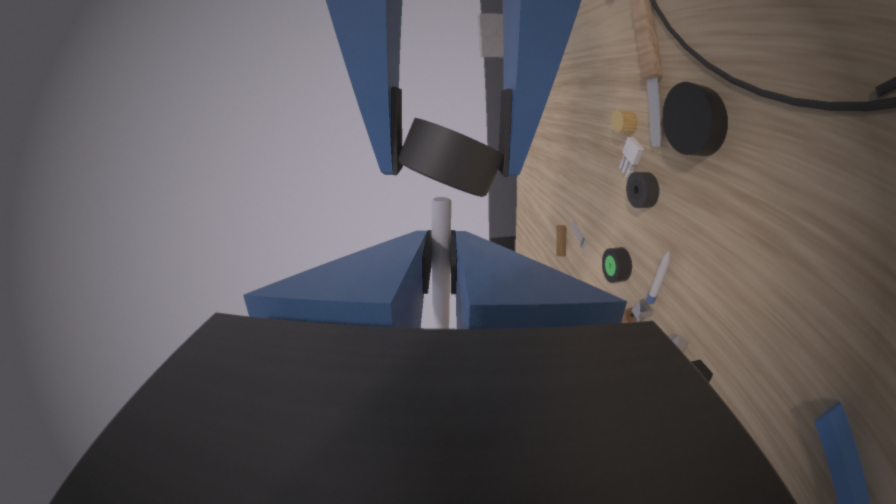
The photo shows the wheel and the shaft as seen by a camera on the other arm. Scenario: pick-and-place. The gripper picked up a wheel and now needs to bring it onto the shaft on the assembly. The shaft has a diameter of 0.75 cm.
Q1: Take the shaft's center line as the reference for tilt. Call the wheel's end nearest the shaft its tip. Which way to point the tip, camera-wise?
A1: Away from the camera.

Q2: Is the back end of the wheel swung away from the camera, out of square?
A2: Yes

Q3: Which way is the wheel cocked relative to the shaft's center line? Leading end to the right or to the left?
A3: left

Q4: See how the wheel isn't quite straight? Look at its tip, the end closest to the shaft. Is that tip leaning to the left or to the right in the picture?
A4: Left

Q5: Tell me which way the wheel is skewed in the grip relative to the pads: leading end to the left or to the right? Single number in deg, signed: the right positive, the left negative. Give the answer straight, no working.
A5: -22

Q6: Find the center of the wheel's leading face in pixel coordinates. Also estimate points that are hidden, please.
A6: (441, 178)

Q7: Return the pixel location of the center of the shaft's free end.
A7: (441, 199)

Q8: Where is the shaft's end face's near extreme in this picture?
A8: (441, 201)

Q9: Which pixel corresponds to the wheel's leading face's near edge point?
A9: (443, 184)

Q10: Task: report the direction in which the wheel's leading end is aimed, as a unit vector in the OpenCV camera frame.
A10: [-0.39, 0.88, 0.29]

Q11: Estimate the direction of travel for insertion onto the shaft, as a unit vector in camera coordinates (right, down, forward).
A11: [-0.01, 0.90, 0.43]

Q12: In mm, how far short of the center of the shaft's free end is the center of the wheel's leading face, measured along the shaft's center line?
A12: 7.9 mm

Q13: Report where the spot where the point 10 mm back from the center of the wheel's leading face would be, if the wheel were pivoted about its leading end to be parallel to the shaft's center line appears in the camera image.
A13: (441, 150)

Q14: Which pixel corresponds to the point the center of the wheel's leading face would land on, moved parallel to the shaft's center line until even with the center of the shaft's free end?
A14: (441, 199)
